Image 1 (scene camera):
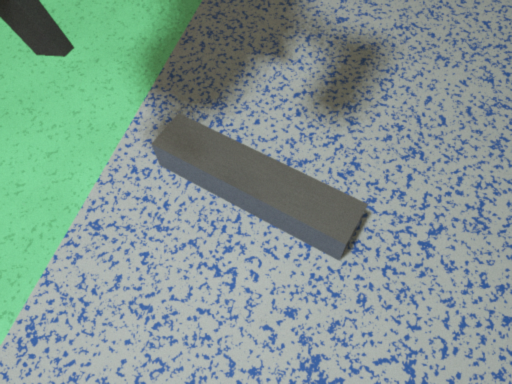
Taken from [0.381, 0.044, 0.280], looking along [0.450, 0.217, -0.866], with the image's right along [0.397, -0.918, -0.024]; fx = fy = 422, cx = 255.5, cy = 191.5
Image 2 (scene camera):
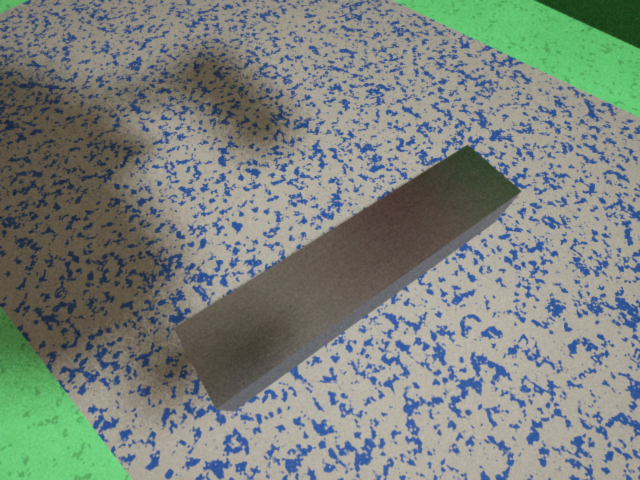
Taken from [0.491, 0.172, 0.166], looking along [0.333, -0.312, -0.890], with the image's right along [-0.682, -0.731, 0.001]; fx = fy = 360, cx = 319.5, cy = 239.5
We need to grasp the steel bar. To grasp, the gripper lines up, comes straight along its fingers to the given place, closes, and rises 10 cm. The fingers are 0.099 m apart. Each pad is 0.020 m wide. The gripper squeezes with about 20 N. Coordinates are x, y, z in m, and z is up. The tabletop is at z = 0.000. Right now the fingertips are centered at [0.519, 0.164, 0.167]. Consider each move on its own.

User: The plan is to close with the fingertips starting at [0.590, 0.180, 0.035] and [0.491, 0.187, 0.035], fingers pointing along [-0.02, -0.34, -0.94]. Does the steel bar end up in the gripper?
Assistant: No

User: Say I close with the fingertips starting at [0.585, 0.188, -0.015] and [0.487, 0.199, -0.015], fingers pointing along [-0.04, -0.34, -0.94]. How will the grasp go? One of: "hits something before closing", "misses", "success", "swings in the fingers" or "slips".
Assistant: hits something before closing

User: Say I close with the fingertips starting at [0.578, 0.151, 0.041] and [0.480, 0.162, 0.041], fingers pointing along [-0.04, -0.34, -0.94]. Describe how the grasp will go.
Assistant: The fingers miss it, and close on air.

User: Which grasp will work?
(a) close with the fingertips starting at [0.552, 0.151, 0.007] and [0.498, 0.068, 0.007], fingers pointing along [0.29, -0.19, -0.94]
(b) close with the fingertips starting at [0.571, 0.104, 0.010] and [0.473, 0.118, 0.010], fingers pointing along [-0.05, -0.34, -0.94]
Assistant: (b)

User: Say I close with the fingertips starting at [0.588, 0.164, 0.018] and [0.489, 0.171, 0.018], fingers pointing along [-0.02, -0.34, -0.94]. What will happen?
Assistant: It swings in the fingers, since they grip too far from its center of mass.

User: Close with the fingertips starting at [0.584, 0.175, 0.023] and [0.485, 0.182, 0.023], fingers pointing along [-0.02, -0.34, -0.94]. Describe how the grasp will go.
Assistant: It swings in the fingers, since they grip too far from its center of mass.

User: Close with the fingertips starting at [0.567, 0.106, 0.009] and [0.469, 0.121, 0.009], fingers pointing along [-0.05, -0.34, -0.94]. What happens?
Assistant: It's held firmly, and lifts cleanly.
